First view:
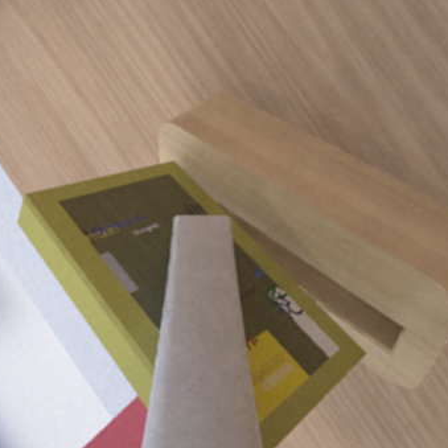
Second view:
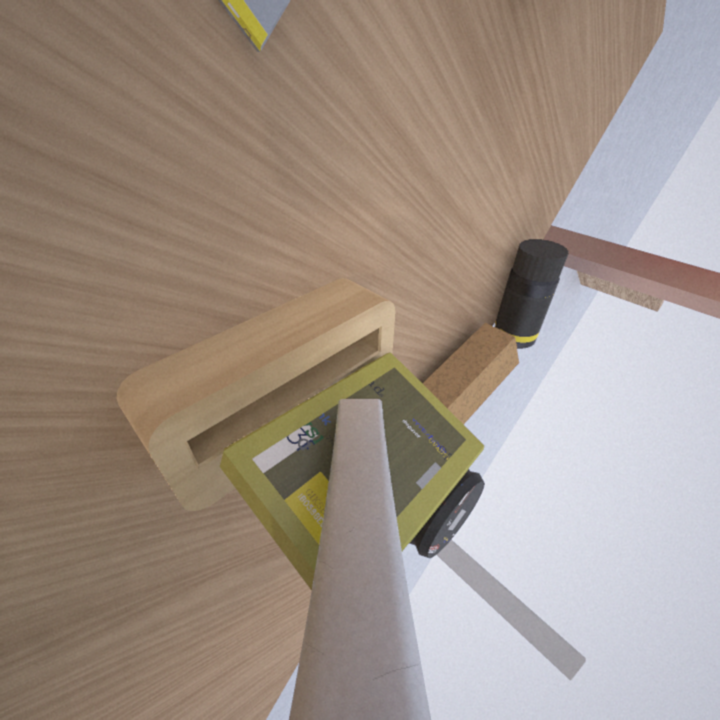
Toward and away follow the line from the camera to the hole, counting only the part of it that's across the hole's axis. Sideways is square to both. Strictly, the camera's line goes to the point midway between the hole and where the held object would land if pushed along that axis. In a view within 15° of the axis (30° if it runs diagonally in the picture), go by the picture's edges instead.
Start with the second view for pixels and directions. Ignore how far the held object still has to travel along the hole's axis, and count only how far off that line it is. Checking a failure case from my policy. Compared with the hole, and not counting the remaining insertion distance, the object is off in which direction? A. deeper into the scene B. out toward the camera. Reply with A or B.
A
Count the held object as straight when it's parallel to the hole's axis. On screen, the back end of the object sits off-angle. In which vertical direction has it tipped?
Down
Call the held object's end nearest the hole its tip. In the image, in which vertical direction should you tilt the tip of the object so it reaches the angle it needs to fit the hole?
Down
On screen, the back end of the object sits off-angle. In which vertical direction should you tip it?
Up
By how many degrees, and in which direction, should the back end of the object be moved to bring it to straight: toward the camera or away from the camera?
18.9°, toward the camera
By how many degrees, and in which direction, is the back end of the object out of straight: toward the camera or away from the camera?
18.9°, away from the camera
